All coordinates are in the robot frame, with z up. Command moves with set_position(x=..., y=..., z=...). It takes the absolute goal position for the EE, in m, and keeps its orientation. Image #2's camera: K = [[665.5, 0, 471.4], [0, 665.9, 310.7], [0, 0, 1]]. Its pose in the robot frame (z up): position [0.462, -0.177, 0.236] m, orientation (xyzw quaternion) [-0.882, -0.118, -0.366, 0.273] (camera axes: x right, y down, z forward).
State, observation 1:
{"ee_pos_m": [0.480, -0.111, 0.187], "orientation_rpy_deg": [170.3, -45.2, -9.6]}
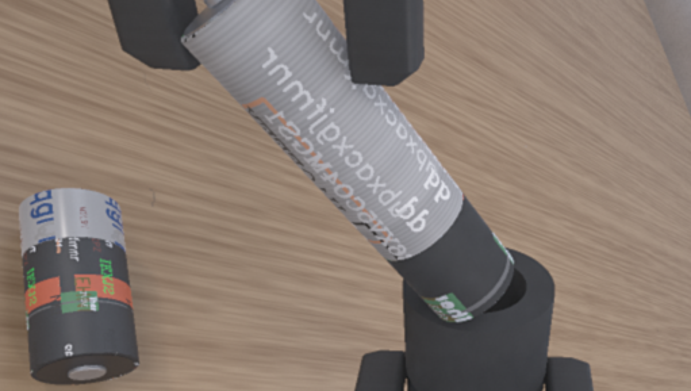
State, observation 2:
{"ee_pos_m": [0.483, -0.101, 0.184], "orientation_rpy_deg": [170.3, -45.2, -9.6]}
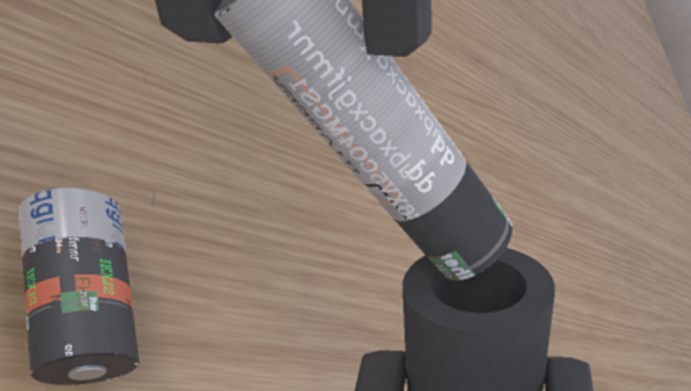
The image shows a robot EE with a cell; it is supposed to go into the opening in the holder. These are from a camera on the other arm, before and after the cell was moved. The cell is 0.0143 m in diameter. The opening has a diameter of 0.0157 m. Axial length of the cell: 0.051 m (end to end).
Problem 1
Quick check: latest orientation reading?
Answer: [170.3, -45.2, -9.6]
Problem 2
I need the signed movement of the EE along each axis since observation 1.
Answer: [0.003, 0.010, -0.003]
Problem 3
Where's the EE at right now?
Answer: [0.483, -0.101, 0.184]
